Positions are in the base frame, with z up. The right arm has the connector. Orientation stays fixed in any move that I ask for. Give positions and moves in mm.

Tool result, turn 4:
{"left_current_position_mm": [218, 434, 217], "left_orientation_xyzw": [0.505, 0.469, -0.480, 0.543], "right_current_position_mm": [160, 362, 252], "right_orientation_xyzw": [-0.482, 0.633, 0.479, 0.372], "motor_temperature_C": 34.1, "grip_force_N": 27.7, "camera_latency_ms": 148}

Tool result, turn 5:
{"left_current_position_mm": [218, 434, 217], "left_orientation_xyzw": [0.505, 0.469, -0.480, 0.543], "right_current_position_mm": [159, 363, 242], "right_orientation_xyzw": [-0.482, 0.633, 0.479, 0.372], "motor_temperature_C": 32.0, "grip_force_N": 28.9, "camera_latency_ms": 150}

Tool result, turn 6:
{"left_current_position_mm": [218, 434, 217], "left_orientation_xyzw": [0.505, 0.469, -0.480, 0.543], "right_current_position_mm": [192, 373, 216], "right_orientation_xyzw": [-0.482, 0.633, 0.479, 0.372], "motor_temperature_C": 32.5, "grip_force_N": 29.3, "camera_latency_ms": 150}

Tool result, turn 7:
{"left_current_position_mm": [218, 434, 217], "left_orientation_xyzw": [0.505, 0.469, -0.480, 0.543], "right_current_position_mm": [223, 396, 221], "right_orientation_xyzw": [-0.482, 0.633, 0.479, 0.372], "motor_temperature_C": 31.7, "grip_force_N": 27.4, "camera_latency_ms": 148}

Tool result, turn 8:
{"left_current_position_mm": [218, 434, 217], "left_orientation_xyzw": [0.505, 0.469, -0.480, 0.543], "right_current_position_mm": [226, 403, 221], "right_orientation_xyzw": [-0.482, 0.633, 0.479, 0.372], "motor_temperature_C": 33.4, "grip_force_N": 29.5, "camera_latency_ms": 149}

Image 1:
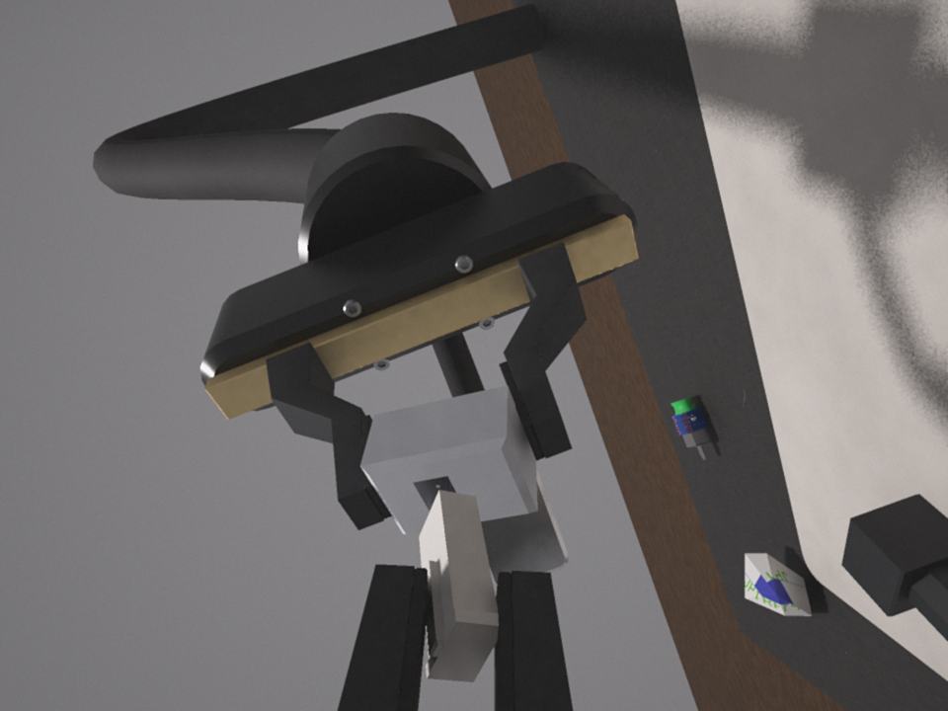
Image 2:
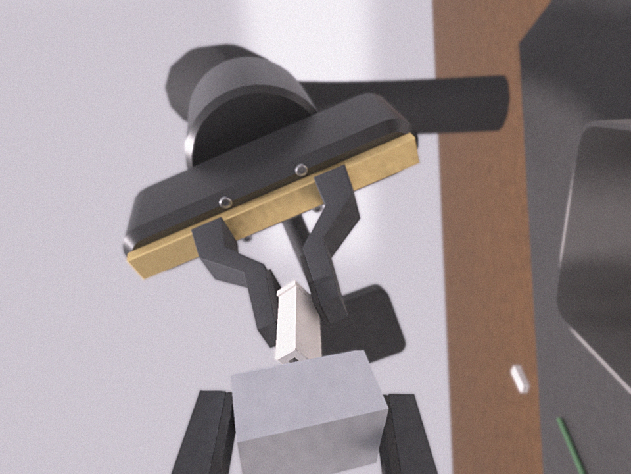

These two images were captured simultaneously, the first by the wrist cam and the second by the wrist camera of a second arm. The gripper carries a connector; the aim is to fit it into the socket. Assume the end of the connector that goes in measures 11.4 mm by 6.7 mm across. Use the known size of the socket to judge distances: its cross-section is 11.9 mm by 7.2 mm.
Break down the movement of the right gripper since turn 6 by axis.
[34, 30, 5]
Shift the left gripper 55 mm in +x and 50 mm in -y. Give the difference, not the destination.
[55, -50, 0]
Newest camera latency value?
149 ms
